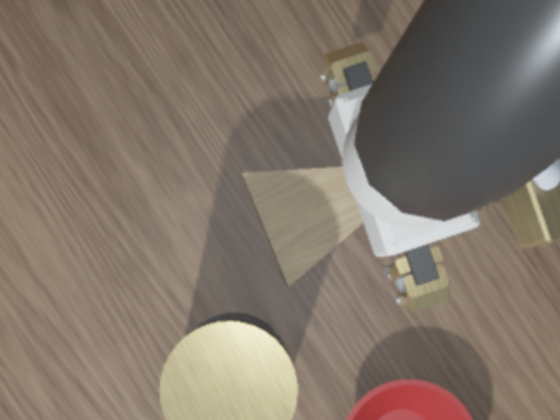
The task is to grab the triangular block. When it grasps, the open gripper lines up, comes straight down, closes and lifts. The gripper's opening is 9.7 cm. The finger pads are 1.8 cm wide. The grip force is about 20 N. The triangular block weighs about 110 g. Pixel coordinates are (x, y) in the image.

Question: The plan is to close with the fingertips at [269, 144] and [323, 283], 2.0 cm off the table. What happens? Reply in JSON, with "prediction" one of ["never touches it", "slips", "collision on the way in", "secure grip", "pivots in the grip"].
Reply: {"prediction": "secure grip"}
